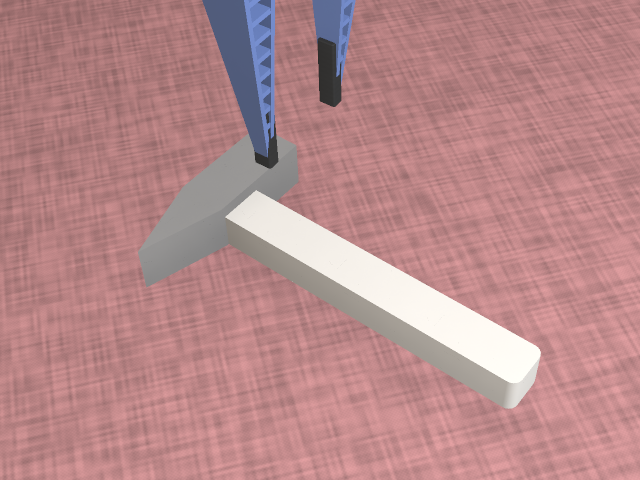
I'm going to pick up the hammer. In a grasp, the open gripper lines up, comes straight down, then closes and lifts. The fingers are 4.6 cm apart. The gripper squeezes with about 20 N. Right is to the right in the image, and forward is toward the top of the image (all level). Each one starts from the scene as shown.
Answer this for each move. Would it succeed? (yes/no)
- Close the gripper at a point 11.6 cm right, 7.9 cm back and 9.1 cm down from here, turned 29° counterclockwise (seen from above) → no
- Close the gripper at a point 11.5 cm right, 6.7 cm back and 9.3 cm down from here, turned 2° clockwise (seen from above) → no
